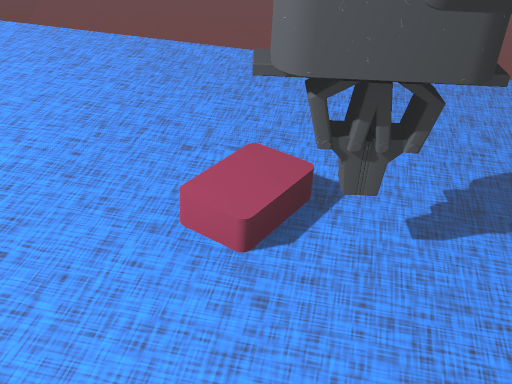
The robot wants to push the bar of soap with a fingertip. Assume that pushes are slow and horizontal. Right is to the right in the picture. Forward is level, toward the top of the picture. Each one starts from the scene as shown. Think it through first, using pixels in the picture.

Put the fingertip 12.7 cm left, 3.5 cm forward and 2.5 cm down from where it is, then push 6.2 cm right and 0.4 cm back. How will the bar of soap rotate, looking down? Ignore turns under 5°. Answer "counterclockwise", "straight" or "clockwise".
Center of mass: [248, 192]
Path: [136, 181] to [238, 188]
Looking along the push, its line passes 0.1 cm right of the center of mass.
The fingertip meets that side 31° from head-on, so it slides along it, and the force ends up right of the center of mass.
That turns it counterclockwise.
Answer: counterclockwise

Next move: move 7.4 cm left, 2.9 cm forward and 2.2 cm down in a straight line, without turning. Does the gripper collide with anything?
Path of the gripper's tip: [357, 185] to [222, 186]
Height above the table: 4.0 cm to 1.8 cm
After 6.3 cm, a finger hits the bar of soap at [249, 178].
Answer: Yes

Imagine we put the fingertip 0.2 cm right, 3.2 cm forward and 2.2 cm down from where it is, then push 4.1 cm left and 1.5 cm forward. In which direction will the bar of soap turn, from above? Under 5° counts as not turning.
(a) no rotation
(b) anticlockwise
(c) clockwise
Center of mass: [248, 192]
Path: [347, 188] to [280, 173]
Looking along the push, its line passes 2.0 cm right of the center of mass.
Pushing on the right turns it counterclockwise.
Answer: b

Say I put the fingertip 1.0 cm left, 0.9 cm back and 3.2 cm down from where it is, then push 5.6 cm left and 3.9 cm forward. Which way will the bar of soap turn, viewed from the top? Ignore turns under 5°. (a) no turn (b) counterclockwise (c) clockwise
Center of mass: [248, 192]
Path: [333, 242] to [235, 200]
Looking along the push, its line passes 0.7 cm left of the center of mass.
Pushing on the left turns it clockwise.
Answer: c

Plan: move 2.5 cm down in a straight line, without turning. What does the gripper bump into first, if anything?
Path of the gripper's tip: [357, 185] to [350, 222]
Height above the table: 4.0 cm to 1.5 cm
Nothing is in the way.
Answer: Nothing
